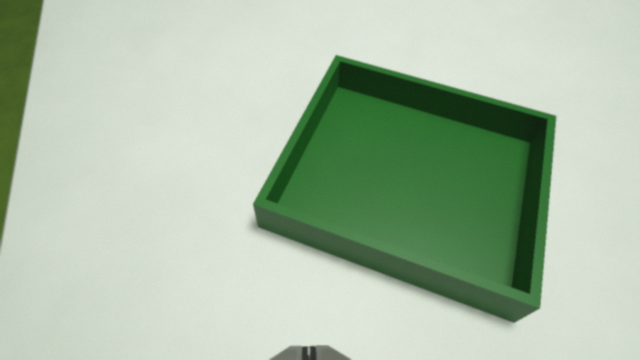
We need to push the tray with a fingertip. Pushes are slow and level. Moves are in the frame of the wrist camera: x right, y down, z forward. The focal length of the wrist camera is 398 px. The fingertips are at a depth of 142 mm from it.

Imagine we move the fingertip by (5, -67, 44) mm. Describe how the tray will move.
It slides, and turns clockwise by about 20° (seen from above).

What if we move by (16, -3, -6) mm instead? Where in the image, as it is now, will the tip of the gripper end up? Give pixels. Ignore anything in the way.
(355, 349)

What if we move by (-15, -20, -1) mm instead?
(265, 296)

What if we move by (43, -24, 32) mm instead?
(410, 265)
